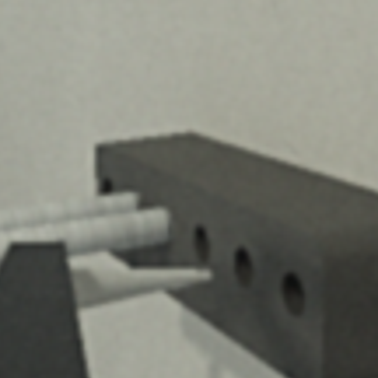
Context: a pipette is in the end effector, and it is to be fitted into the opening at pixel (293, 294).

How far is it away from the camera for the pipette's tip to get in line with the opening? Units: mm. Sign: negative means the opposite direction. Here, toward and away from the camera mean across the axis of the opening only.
5.8

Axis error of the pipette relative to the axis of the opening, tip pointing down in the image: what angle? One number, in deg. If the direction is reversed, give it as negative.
4
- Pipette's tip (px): (209, 275)
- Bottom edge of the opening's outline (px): (297, 317)
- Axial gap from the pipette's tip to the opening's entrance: 19.4 mm
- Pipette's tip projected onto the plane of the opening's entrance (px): (301, 259)
